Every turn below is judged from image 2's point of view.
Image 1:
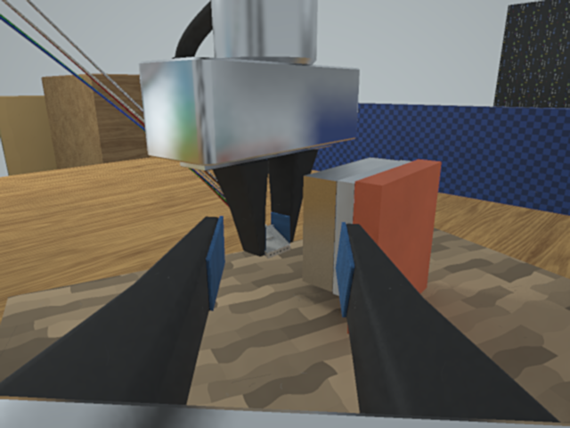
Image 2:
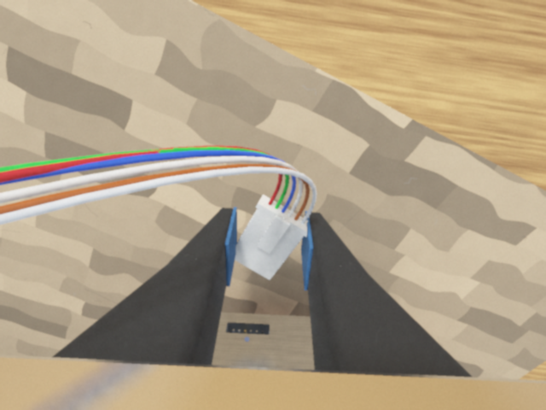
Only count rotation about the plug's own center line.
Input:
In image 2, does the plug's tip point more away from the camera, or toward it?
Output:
away

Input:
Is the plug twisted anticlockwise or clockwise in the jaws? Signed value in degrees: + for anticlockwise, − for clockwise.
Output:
-16
